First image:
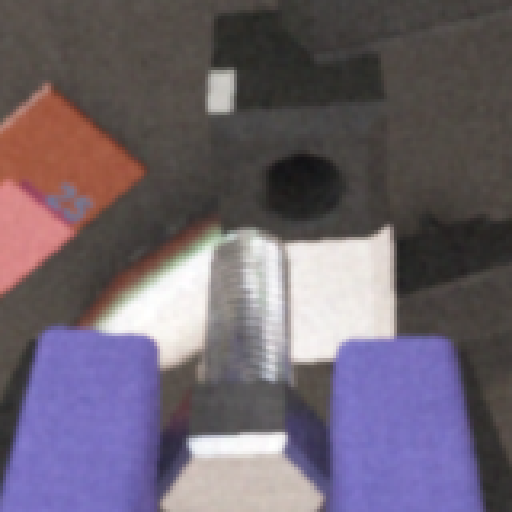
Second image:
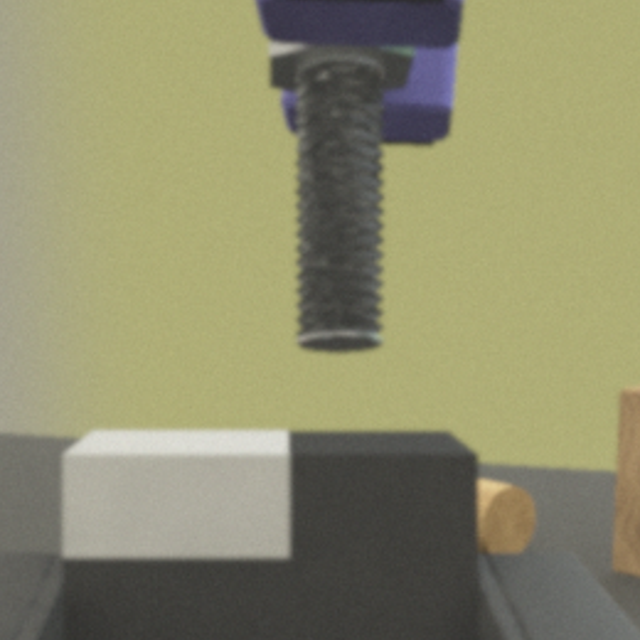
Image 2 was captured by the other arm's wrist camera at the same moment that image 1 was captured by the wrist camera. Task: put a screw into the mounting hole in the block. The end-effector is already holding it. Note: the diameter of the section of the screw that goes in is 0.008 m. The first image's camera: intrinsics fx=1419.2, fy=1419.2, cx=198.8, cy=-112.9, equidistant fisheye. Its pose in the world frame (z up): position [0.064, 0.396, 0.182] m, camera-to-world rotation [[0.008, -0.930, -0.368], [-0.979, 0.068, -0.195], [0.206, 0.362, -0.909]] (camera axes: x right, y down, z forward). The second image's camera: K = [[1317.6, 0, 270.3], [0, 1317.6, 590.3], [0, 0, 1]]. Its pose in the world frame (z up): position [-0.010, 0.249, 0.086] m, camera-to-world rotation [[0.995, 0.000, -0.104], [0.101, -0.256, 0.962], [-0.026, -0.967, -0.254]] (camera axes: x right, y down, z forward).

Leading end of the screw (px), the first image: [249, 261]
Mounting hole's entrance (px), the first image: [303, 191]
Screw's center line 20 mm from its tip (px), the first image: [245, 403]
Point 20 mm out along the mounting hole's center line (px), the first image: [307, 317]
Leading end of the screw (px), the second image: [339, 345]
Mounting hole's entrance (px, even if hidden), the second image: [362, 439]
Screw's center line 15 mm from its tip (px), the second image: [339, 176]
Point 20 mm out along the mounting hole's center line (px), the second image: [362, 203]
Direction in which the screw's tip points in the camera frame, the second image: [0.00, 1.00, 0.00]
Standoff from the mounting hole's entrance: 9 mm
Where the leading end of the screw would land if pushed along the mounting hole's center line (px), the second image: [339, 446]
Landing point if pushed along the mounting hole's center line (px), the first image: [251, 208]
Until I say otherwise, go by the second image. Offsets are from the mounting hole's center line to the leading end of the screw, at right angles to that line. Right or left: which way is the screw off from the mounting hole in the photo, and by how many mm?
Left, 2 mm
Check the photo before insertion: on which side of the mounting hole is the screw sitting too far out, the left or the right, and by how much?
The left, 2 mm
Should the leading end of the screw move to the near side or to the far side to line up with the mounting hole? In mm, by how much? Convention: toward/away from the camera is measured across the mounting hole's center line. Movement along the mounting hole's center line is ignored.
Near side, 5 mm
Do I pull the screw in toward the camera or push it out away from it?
Pull it in toward the camera, 5 mm.
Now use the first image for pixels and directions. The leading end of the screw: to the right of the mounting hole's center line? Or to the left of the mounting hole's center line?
Left
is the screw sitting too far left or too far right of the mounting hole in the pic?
too far left
